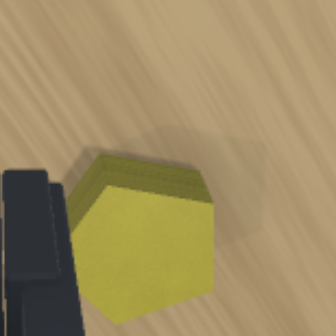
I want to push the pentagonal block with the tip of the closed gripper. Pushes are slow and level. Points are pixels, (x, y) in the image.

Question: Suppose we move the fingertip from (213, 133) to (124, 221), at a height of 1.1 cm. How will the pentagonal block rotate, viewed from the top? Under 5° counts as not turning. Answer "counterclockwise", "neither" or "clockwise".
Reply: counterclockwise
